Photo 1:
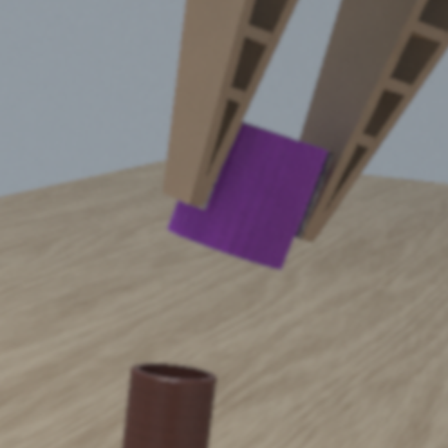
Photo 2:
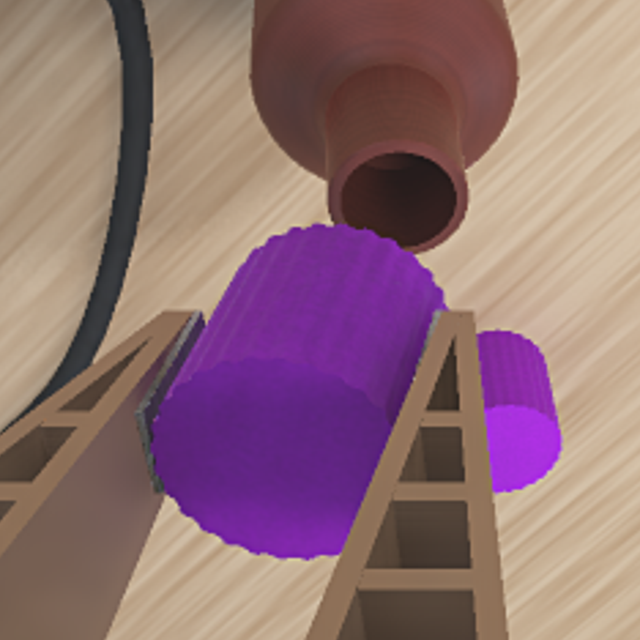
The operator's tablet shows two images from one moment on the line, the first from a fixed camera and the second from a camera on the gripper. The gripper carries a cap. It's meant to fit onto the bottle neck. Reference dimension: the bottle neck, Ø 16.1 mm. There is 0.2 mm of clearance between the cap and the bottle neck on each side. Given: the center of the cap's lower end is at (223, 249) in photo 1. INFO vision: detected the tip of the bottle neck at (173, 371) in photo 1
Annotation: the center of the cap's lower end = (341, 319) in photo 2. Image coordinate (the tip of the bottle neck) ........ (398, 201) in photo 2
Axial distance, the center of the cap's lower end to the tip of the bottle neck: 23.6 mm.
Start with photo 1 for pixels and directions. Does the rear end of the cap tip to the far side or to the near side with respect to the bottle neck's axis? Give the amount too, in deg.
Far side, 4°
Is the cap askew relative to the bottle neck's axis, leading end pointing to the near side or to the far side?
Near side
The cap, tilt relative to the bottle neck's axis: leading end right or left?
Left
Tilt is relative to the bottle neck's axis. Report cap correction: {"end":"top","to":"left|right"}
{"end":"top","to":"left"}
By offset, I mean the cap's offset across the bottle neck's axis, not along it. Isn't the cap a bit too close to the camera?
No
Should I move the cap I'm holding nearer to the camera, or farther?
I should move it nearer.
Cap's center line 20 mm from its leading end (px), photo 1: (263, 146)
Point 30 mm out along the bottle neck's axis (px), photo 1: (192, 213)
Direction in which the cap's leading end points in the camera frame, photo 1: [-0.31, 0.93, 0.20]
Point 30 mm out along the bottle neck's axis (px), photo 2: (414, 363)
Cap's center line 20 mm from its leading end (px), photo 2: (289, 441)
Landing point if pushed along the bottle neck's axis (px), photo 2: (337, 195)
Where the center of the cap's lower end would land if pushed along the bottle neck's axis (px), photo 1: (208, 373)
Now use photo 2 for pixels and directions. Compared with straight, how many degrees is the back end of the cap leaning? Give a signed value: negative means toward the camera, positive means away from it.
-4°
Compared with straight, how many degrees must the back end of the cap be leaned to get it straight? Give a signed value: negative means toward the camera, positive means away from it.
+4°
